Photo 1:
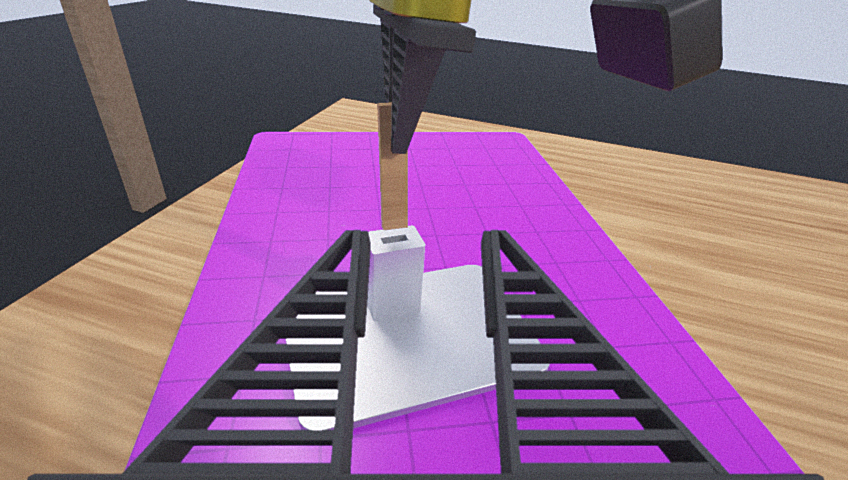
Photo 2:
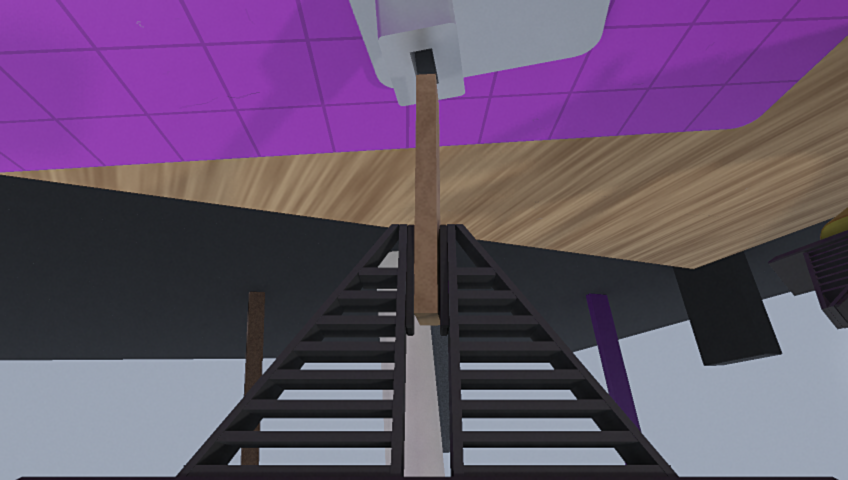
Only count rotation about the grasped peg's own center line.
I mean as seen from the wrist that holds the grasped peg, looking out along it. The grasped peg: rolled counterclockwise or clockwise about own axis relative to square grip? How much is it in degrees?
counterclockwise, 5.2°
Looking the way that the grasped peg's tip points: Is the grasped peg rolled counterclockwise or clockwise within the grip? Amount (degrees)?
counterclockwise, 5.2°
